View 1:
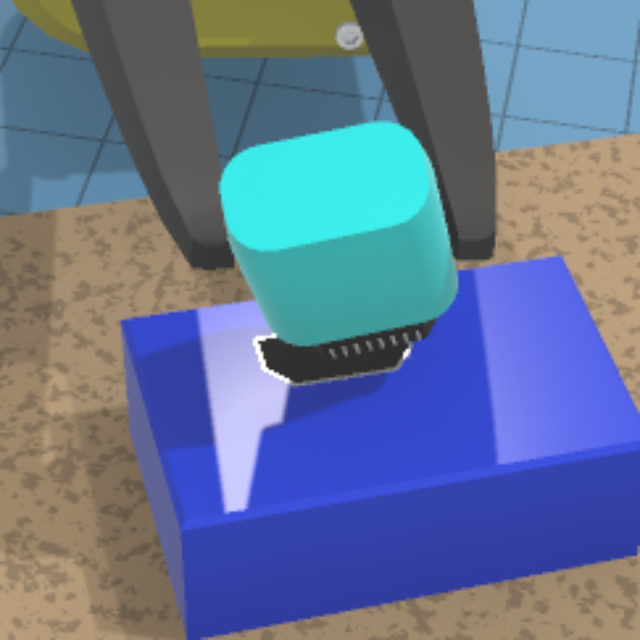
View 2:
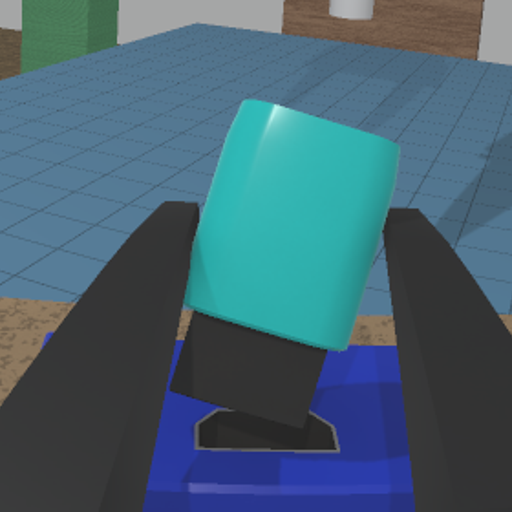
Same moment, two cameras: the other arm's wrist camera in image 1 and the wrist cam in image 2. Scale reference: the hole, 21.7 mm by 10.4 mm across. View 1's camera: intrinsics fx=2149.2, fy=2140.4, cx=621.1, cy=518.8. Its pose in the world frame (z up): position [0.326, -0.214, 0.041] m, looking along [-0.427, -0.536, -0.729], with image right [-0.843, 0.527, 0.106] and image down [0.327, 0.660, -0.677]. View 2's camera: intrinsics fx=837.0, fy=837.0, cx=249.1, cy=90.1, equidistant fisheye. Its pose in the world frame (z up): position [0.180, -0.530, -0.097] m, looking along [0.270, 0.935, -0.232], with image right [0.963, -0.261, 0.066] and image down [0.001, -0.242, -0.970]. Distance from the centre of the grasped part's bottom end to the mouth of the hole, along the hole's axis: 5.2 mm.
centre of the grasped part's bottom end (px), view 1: (371, 318)
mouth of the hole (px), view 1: (336, 352)
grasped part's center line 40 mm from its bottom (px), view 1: (332, 207)
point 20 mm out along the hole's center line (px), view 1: (338, 249)
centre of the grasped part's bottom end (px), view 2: (235, 405)
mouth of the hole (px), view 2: (265, 430)
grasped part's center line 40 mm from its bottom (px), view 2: (309, 166)
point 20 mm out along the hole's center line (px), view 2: (275, 325)
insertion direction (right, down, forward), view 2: [-0.07, 0.97, 0.23]
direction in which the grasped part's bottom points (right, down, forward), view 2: [-0.29, 0.94, -0.19]
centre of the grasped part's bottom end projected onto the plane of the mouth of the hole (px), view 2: (233, 431)
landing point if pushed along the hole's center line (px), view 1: (370, 344)

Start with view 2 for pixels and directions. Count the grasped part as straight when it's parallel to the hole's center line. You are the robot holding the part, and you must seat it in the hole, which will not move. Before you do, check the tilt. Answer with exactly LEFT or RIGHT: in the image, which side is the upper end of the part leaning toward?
RIGHT

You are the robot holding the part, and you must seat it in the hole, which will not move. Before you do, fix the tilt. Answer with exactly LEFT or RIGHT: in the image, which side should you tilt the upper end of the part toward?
LEFT

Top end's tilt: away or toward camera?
away

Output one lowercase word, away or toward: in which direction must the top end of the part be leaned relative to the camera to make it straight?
toward

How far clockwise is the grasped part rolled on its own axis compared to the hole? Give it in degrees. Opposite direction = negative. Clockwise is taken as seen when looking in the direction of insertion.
+6

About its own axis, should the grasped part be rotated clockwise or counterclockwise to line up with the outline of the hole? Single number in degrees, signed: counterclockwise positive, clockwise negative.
+6

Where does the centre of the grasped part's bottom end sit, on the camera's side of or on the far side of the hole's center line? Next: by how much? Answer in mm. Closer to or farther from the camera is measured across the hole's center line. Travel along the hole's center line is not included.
camera's side, 1.1 mm

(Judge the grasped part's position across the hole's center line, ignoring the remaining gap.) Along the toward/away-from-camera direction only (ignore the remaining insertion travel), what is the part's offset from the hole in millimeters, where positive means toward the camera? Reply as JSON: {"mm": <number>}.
{"mm": 1.1}

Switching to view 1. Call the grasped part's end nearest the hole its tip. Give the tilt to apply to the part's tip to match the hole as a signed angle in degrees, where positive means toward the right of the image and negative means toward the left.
-8°

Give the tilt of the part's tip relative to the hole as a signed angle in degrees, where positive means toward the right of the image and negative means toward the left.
+8°
